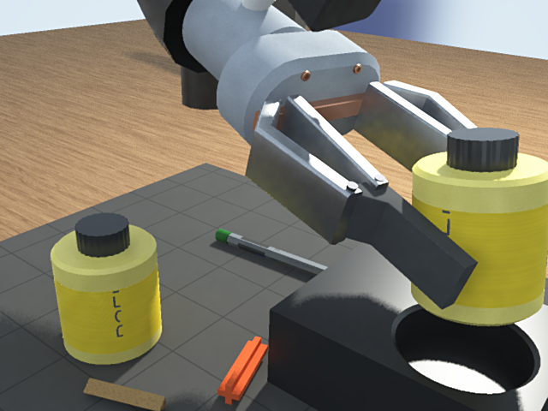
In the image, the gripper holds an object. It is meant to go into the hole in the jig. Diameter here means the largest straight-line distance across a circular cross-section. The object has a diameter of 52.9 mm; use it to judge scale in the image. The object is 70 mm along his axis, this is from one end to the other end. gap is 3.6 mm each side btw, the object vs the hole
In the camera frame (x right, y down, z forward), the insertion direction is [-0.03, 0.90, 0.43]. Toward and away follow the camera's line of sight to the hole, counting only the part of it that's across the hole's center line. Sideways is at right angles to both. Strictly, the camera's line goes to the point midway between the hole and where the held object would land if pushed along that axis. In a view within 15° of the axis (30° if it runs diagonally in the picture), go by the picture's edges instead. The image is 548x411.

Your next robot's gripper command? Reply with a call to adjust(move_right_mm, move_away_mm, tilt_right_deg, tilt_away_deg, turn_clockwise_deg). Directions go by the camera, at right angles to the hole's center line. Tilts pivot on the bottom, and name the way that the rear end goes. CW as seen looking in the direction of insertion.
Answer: adjust(-0.6, 1.9, 8, -5, 0)
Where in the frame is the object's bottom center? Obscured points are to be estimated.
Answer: [474, 297]
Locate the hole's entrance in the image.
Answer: [463, 341]
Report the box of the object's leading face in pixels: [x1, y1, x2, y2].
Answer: [415, 273, 537, 325]
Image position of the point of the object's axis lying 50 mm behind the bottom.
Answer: [480, 183]
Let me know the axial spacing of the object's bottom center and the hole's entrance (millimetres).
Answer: 25.2 mm
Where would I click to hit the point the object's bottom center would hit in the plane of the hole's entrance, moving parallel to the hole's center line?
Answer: [464, 344]
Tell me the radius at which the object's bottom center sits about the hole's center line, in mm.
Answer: 2.0 mm
